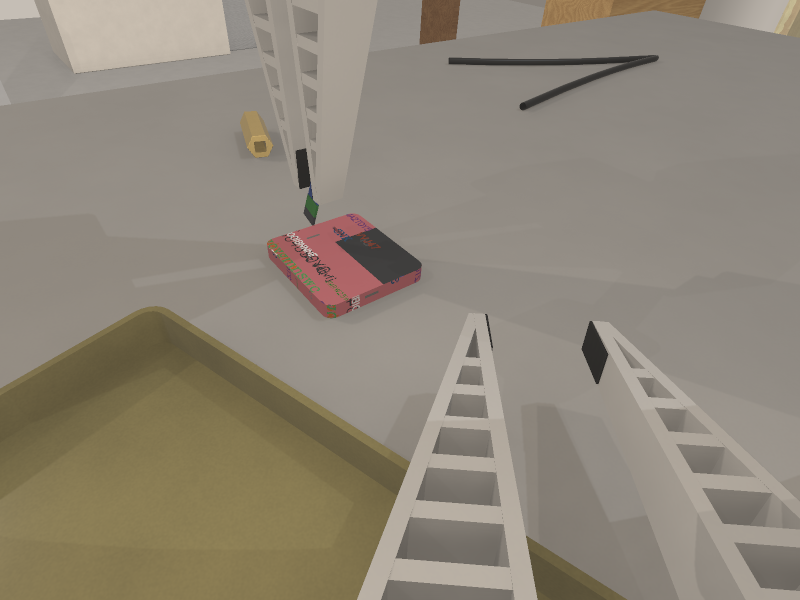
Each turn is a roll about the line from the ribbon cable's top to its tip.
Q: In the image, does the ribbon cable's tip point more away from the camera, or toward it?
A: Away
